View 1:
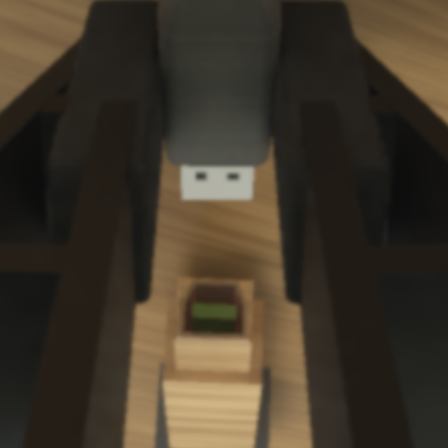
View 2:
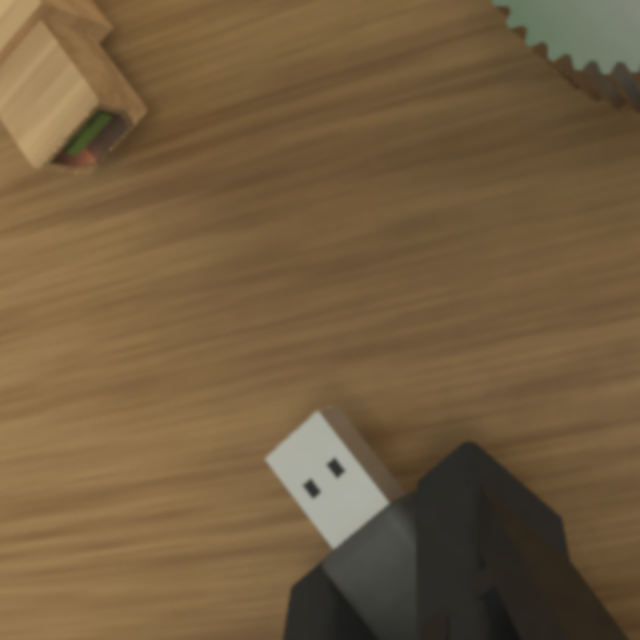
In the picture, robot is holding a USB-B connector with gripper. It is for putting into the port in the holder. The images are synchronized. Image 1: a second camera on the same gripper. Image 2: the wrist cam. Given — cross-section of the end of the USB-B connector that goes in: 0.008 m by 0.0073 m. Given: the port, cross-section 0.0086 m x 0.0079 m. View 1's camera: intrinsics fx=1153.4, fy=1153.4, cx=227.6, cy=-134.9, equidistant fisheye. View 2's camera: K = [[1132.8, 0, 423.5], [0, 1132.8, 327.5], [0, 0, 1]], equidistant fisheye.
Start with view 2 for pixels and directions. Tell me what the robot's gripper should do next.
Roll the USB-B connector 2.4° clockwise, as seen from its tail end. Then slide it straight in.
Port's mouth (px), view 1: x=214, y=309
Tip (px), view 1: x=217, y=173
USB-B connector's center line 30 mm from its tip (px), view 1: x=219, y=19
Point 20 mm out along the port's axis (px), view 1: x=215, y=251
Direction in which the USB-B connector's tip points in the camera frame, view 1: [-0.01, 0.70, 0.71]
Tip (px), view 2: x=305, y=428
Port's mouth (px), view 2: x=93, y=140
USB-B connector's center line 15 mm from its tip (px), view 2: x=394, y=544
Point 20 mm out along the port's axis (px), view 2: x=190, y=273
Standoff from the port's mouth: 41.0 mm
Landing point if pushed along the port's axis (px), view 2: x=93, y=141
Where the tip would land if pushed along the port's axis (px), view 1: x=215, y=307
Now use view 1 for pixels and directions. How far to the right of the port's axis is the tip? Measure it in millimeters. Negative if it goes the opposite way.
+0.1
